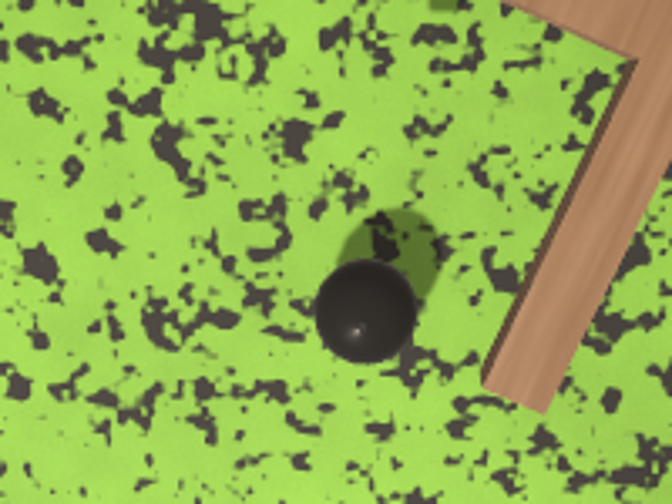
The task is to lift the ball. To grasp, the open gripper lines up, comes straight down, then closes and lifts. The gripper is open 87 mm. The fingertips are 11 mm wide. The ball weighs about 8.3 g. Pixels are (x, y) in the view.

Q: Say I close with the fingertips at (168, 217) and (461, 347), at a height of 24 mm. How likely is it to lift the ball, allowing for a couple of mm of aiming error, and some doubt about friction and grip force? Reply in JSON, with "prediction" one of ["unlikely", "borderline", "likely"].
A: {"prediction": "borderline"}
